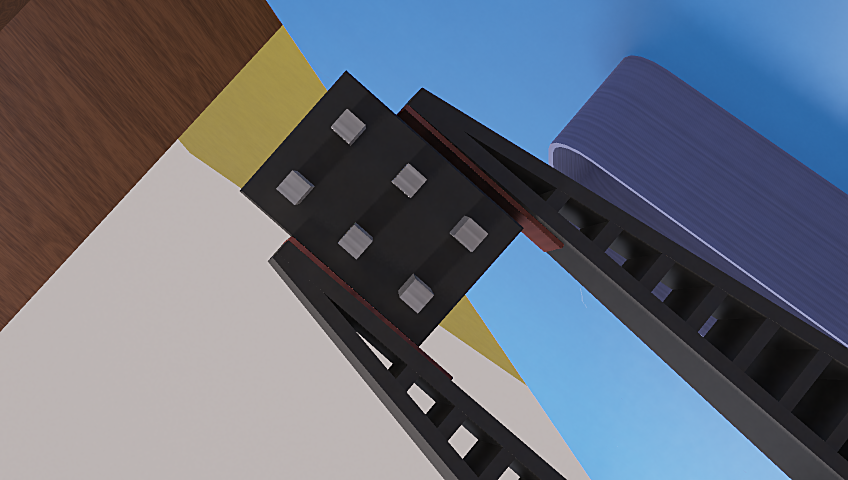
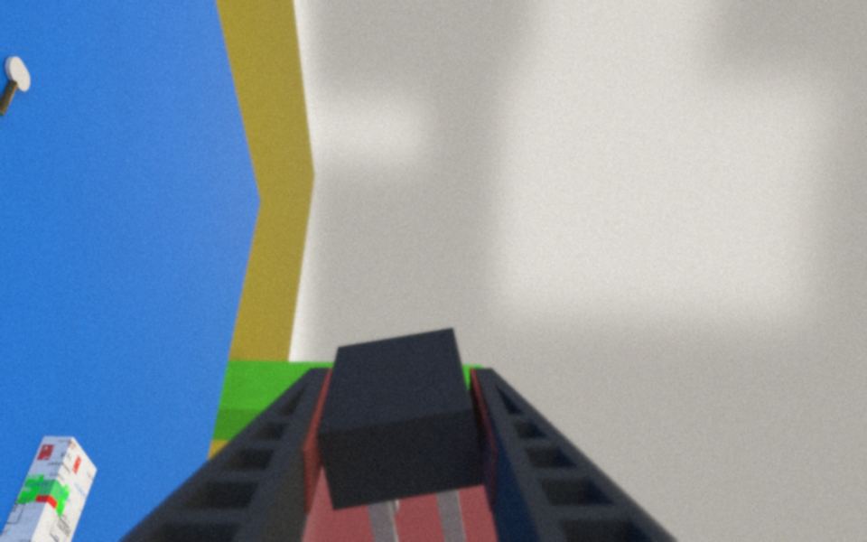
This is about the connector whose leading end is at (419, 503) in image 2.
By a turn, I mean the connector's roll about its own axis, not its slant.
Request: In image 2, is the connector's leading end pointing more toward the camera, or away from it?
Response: away
